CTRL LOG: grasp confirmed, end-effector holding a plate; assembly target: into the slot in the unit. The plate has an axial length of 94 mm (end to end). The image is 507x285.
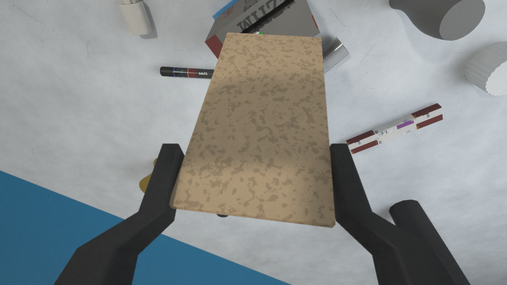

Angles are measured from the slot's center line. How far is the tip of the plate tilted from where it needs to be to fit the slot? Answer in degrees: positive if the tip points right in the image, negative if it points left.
+7°
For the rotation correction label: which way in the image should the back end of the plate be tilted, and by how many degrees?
Right, 7°
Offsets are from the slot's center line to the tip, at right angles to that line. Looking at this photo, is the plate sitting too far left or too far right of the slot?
It's sitting too far right.
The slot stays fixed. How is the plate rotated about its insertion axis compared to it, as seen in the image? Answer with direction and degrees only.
clockwise 33 degrees
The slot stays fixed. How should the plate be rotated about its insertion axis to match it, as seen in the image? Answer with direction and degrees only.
counterclockwise 33 degrees
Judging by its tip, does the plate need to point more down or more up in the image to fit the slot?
down
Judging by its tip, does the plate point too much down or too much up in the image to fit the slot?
up
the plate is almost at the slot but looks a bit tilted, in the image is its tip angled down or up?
its tip is angled up.
